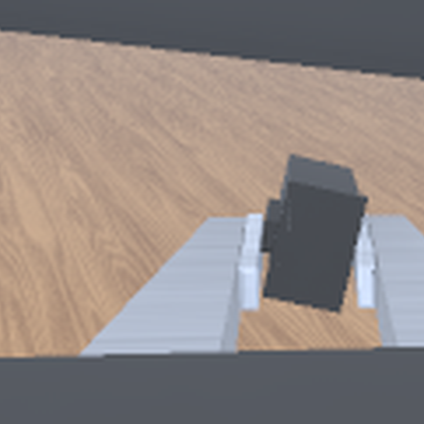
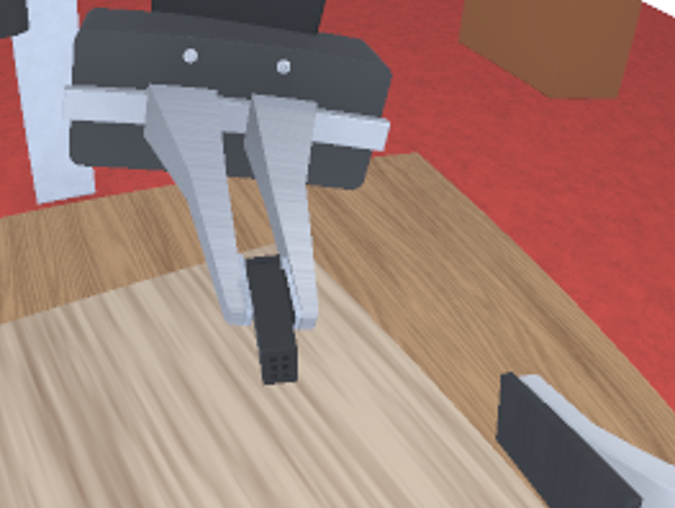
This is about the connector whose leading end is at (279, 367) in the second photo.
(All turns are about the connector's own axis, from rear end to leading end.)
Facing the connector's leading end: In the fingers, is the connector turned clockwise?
No
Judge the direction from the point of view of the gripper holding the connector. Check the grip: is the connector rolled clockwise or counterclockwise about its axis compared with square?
Clockwise
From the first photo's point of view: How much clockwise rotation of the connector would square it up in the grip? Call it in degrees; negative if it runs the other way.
-14
